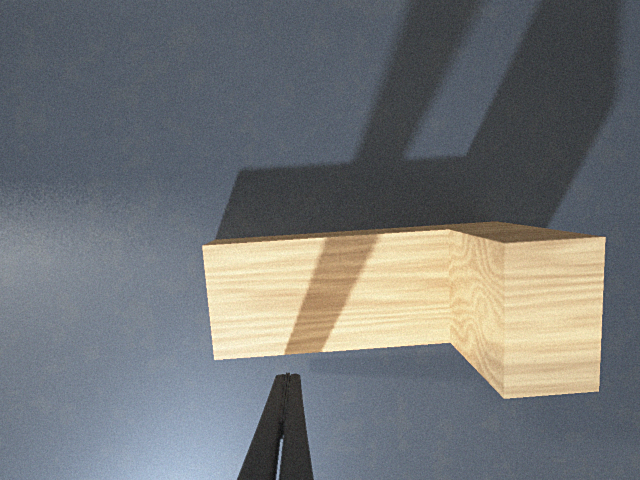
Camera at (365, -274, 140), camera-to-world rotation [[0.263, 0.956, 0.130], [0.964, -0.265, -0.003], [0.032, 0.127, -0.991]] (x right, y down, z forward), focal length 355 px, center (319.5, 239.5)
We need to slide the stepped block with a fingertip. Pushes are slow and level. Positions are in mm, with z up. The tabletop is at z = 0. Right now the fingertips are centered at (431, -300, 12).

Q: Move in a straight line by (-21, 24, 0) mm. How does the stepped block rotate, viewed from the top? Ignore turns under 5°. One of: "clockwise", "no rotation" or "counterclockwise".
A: clockwise

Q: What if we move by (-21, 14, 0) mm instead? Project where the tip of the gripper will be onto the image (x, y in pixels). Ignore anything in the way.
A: (308, 320)
